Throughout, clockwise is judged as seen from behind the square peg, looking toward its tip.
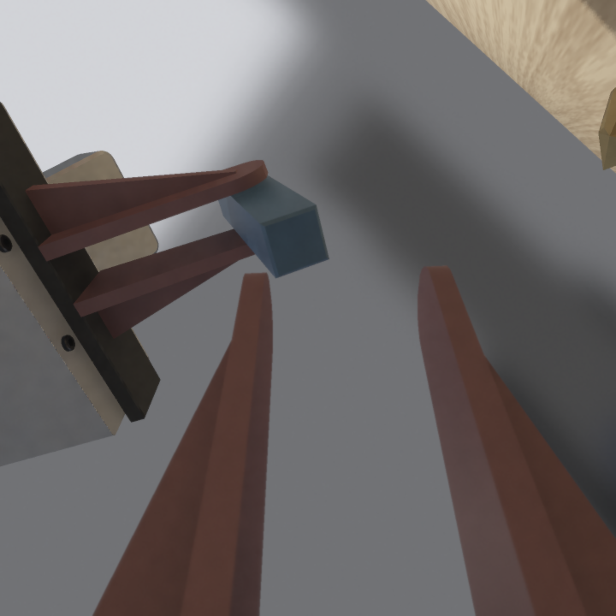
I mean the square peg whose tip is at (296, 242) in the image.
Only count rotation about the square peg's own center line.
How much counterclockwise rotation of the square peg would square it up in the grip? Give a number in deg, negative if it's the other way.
-6
